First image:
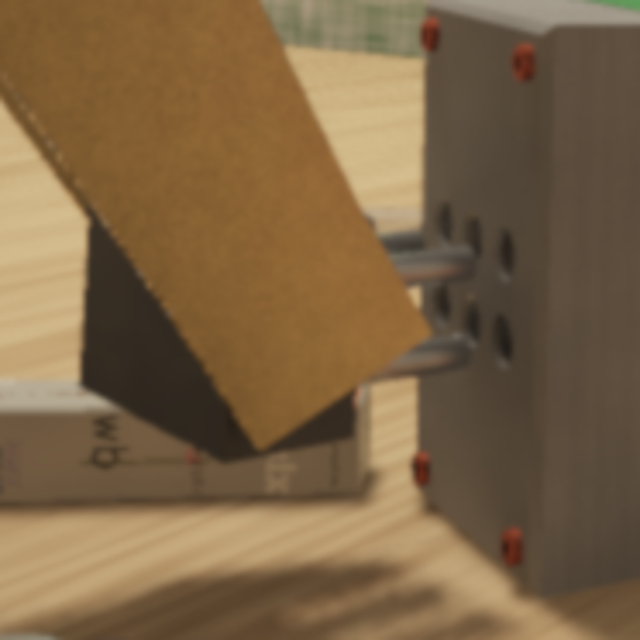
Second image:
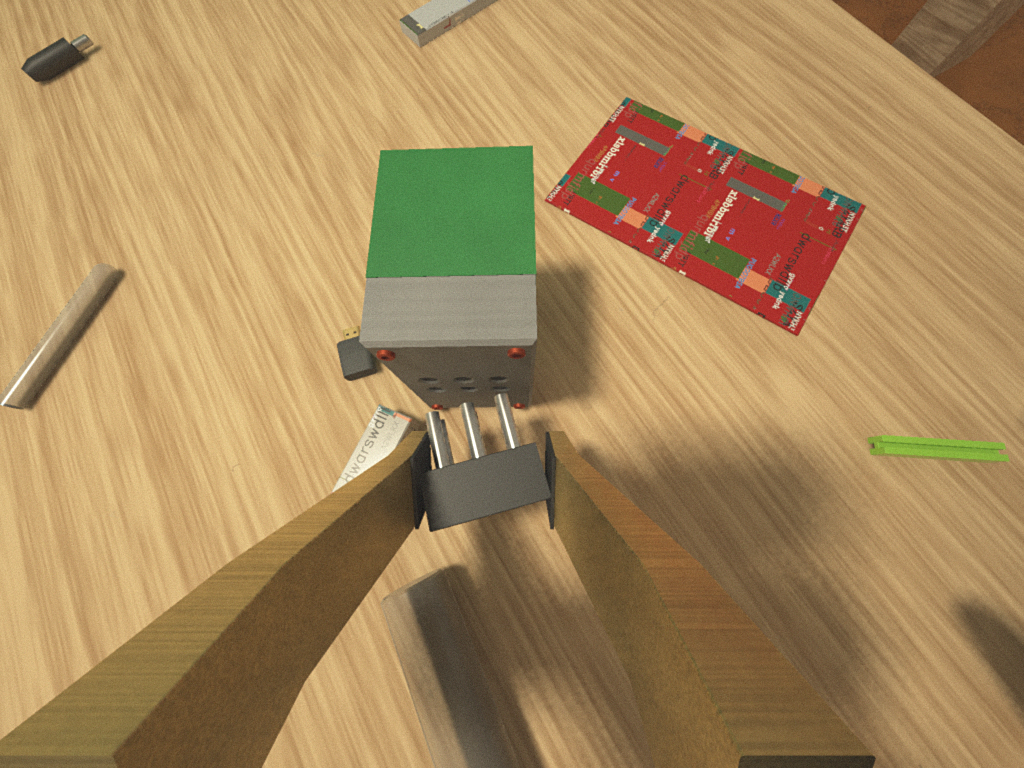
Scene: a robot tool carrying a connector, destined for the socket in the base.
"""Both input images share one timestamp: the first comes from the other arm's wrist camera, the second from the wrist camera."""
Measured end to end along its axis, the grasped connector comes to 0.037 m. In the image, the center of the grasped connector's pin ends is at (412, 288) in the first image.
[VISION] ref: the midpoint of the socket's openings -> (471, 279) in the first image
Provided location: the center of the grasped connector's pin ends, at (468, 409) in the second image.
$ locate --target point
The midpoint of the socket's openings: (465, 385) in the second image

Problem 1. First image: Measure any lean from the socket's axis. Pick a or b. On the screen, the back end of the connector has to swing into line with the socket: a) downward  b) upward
b

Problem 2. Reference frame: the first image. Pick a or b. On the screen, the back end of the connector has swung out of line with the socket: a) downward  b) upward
a

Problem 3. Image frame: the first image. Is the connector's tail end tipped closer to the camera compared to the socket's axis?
Yes

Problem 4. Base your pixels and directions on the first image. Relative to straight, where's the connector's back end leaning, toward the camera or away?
It's leaning toward the camera.

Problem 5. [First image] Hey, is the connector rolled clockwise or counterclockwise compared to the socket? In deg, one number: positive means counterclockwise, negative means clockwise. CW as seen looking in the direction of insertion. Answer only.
-2

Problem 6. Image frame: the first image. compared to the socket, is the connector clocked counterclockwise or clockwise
clockwise

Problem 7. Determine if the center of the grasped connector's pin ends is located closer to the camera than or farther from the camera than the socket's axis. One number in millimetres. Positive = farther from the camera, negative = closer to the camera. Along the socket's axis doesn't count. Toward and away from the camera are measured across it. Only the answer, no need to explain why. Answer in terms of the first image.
-1
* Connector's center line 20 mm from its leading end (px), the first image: (277, 307)
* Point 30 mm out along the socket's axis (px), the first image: (250, 301)
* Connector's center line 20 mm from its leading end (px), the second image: (481, 464)
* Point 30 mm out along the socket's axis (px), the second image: (463, 470)
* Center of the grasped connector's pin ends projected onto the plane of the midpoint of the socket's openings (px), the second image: (469, 385)
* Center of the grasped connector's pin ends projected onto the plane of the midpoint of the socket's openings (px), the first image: (474, 282)
